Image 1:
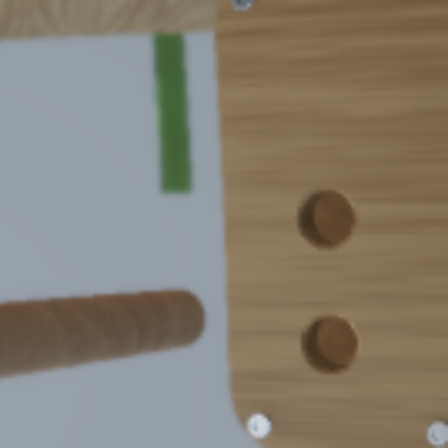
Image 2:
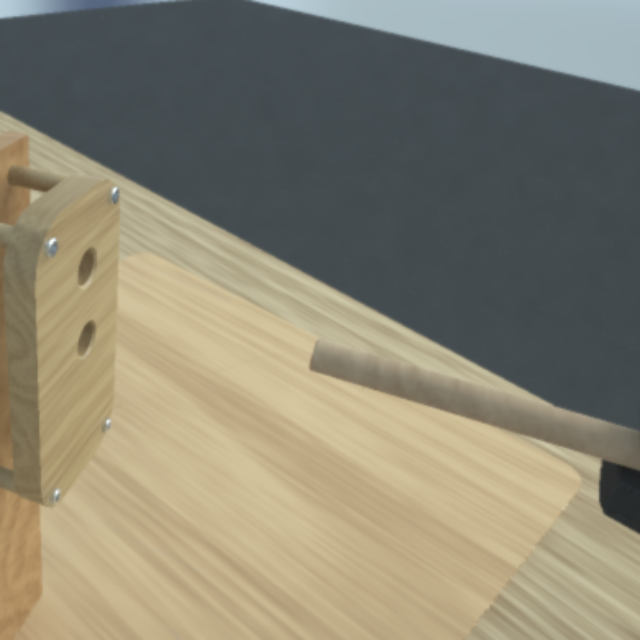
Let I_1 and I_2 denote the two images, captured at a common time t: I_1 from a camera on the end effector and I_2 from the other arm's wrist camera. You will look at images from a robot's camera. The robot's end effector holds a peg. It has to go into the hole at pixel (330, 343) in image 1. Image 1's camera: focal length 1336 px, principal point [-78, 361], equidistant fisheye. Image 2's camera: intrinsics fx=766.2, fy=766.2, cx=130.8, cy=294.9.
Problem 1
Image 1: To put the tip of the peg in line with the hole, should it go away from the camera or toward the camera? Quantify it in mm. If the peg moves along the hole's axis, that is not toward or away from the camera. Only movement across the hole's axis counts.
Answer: 0.3 mm toward

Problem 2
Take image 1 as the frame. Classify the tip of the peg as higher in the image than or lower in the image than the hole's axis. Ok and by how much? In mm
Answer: 10.0 mm higher

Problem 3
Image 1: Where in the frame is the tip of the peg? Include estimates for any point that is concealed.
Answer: [180, 318]

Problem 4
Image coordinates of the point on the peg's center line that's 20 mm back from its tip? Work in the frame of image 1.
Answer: [104, 327]

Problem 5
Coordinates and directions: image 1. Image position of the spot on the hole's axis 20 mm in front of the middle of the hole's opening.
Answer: [290, 360]

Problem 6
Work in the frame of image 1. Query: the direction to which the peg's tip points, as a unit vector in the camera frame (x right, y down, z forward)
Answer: [0.57, -0.08, 0.81]

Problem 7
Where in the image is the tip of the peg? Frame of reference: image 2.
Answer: [312, 353]

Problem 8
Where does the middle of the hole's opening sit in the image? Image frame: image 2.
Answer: [87, 268]

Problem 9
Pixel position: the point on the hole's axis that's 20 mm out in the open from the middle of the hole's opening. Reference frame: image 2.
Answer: [170, 288]

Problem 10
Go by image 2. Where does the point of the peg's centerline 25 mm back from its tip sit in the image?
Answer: [434, 389]

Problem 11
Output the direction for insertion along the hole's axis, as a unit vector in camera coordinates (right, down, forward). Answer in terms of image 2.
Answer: [-0.92, -0.23, 0.33]

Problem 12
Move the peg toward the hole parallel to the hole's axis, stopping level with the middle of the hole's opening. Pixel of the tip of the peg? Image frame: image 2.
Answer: [94, 296]

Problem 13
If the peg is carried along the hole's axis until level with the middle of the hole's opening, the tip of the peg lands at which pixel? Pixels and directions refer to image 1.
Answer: [307, 283]

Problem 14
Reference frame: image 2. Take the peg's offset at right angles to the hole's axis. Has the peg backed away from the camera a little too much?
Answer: Yes

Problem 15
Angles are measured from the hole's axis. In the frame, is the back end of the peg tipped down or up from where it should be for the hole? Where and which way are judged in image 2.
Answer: down

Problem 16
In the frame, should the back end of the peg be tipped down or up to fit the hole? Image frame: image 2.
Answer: up
